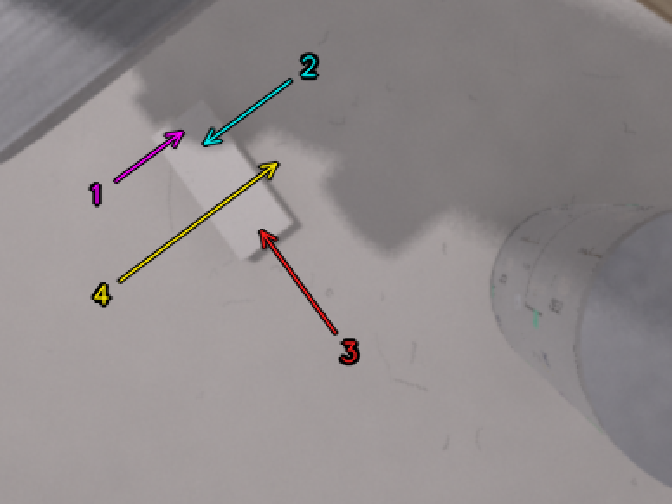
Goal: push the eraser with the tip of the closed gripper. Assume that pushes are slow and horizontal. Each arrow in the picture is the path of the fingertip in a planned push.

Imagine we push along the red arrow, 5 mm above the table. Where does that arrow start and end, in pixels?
From (335, 332) to (261, 232)

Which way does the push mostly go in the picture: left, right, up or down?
up

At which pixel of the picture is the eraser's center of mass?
(223, 180)

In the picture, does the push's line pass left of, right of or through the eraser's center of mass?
Through it

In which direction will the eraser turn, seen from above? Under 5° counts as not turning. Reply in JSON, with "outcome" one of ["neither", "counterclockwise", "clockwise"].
{"outcome": "neither"}
